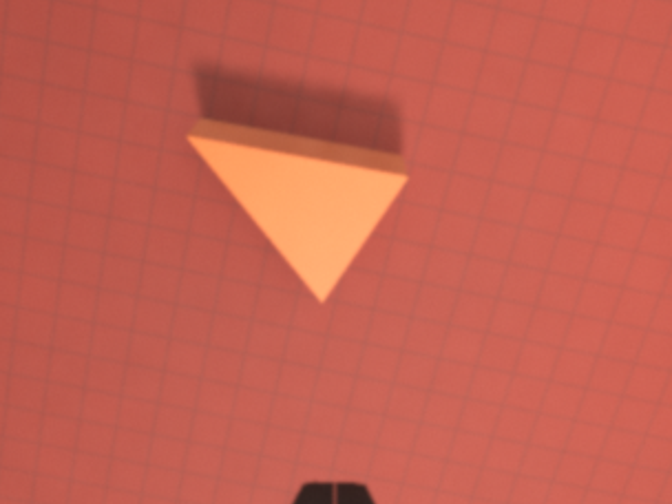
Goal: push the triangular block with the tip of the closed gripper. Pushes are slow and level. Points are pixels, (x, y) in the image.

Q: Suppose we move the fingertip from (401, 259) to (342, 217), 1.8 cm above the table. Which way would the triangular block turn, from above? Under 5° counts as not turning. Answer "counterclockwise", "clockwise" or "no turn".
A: no turn
